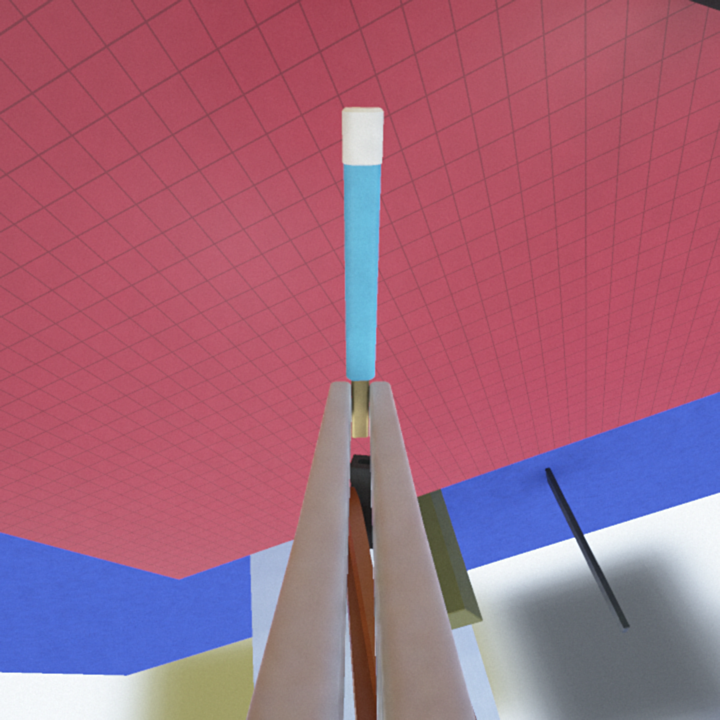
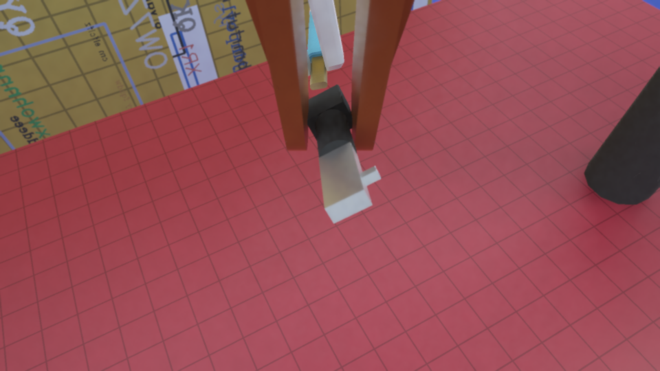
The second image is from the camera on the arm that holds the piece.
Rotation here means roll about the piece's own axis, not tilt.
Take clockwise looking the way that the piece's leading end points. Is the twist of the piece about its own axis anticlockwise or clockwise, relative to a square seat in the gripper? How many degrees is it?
anticlockwise, 27.4°

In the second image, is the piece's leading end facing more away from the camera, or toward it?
away

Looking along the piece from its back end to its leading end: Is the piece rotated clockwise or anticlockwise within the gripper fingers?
anticlockwise

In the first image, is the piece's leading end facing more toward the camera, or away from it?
toward
